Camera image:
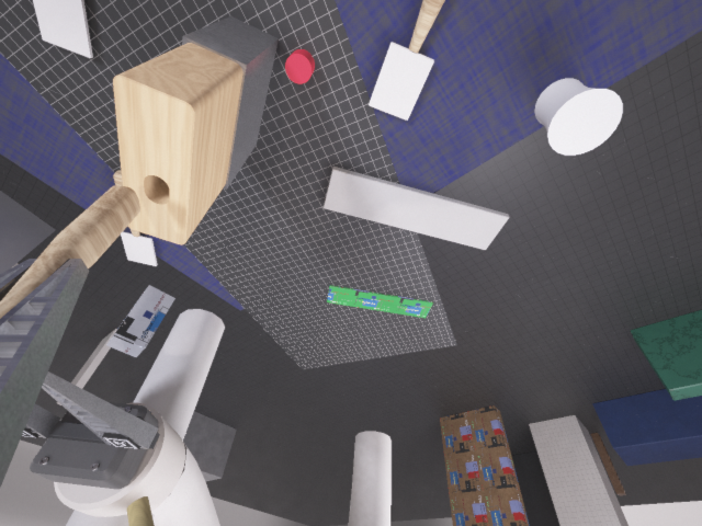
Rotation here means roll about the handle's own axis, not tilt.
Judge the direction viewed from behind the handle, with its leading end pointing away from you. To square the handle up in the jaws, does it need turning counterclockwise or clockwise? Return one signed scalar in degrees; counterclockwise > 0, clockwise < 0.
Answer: 0.0
